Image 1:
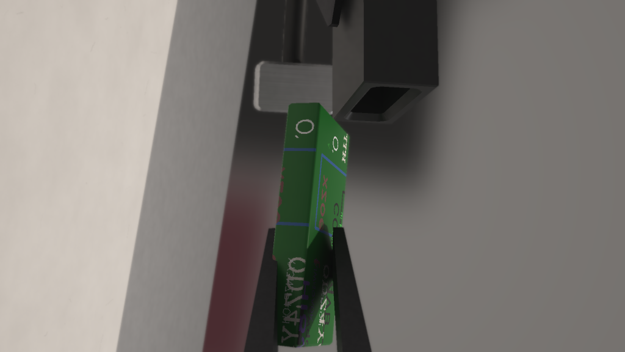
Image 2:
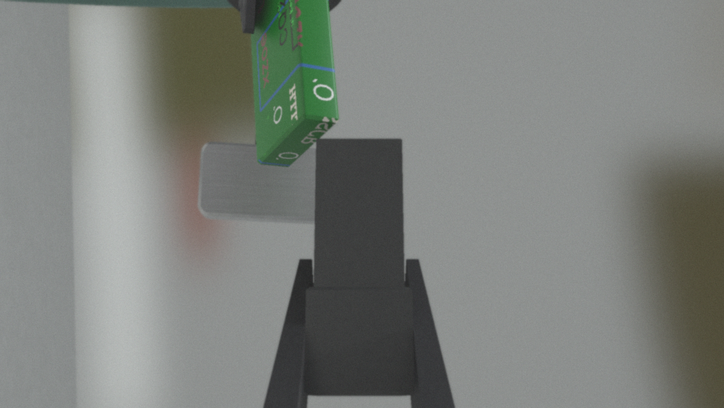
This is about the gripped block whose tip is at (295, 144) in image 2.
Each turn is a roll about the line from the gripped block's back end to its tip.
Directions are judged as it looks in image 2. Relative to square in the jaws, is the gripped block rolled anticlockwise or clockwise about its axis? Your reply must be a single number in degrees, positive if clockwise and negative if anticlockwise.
19.1
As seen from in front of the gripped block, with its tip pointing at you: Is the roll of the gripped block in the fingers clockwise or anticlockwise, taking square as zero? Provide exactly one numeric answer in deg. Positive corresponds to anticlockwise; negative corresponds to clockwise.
-19.1
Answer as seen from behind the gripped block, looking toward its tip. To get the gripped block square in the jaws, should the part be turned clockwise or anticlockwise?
clockwise
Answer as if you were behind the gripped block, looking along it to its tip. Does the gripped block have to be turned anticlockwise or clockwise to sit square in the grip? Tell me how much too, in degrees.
clockwise, 19.1°
